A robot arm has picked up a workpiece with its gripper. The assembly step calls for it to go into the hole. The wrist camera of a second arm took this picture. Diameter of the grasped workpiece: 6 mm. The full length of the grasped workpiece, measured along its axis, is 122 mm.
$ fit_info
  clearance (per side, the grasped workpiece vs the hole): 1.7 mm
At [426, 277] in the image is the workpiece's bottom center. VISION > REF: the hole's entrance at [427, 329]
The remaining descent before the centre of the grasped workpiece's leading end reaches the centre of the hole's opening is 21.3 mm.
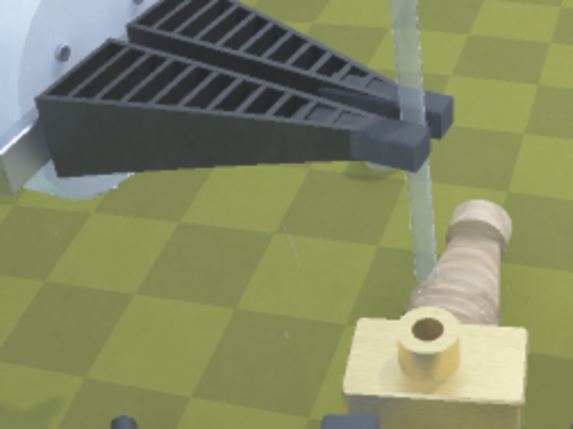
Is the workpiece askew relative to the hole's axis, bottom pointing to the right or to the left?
right
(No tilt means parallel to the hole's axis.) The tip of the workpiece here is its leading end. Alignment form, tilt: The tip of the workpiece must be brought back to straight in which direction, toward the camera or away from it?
The tip must be brought back 4.9° away from the camera.
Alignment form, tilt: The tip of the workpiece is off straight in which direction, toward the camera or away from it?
The tip is off straight by 4.9° toward the camera.
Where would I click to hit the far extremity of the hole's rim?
[427, 317]
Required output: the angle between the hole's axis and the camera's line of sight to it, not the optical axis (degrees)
43.4°
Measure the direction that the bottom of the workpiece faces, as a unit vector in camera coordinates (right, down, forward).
[0.04, 0.72, 0.70]
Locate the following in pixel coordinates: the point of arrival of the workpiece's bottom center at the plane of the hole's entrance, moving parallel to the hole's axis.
[429, 330]
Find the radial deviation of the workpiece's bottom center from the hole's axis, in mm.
0.7 mm
